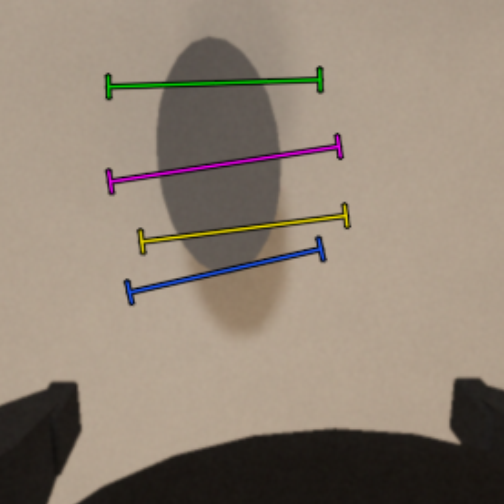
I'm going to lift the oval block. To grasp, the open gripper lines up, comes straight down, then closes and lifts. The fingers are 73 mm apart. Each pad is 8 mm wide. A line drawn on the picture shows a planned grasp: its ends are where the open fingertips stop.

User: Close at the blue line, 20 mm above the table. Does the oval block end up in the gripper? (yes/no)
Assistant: no
